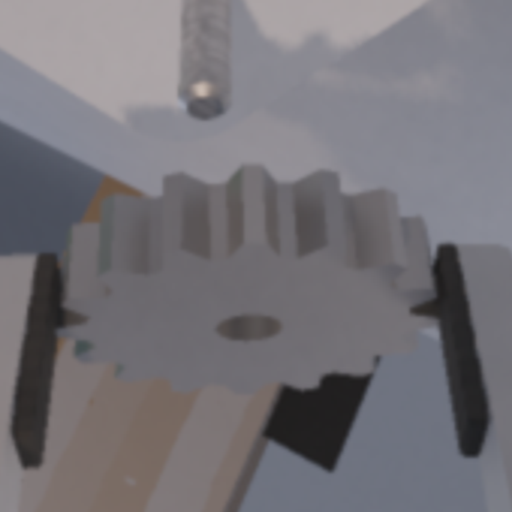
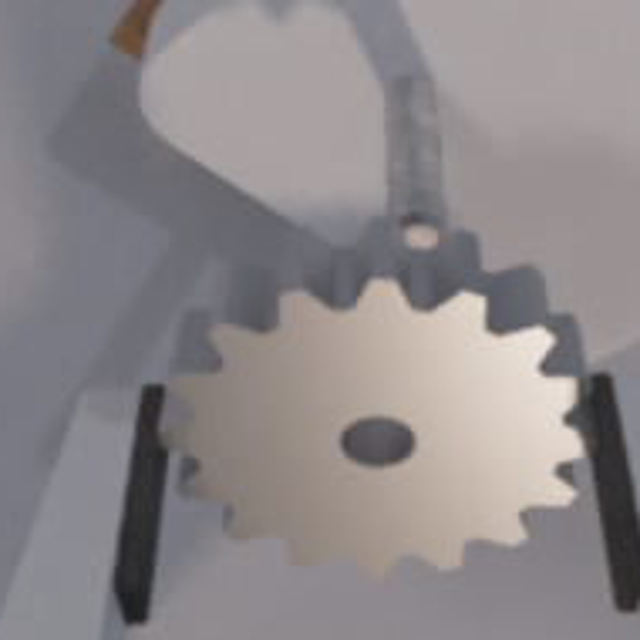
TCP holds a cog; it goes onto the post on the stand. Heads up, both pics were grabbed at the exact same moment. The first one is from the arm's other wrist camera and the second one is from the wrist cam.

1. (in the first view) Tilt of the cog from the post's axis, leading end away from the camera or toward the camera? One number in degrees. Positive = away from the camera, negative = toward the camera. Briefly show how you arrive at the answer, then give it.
If it were straight, the cog would be seen about 57° from end-on
It's seen about 65° from end-on
Its tail end leans 65 - 57 = 8° away from the camera, so its leading end points toward the camera
Answer: -8
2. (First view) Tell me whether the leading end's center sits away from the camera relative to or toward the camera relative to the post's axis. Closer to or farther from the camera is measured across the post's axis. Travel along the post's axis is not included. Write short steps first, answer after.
The first view: leading end at [246, 256], post at [204, 108]
The second view: leading end at [378, 375], post at [418, 238]
Let g be the gap along the axis, d the offset away from the first view's camera, and s the offset to the right in the first view
s ≈ 4.7 mm
In the first view it looks 15.5 mm out along the axis: 0.76 g + 0.65 d - 0.02 s = 15.5
In the second view it looks 12.4 mm out along the axis: 0.77 g - 0.63 d - 0.04 s = 12.4
Solving: g = 18.4 mm, d = 2.5 mm
Answer: Away
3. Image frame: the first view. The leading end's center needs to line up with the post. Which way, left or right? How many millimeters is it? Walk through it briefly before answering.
Leading end at [246, 256], post at [204, 108]
Gap along the axis ≈ 18.4 mm
Pushed straight on, it lands at [244, 121]
Its miss has a component of 39.2 px right
Scale that way ≈ 8.39 px/mm
Offset = 39.2 / 8.39 = 4.7 mm
Answer: Left, 4.7 mm
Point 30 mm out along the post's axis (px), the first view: [200, 347]
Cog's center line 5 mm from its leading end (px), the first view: [248, 302]
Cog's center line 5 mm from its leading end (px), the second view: [378, 417]
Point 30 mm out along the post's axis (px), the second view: [433, 504]
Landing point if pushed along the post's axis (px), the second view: [374, 223]
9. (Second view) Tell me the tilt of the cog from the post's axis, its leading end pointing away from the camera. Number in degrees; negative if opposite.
8
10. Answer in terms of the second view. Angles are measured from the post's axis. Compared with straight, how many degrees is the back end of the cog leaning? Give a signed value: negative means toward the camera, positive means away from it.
-8°
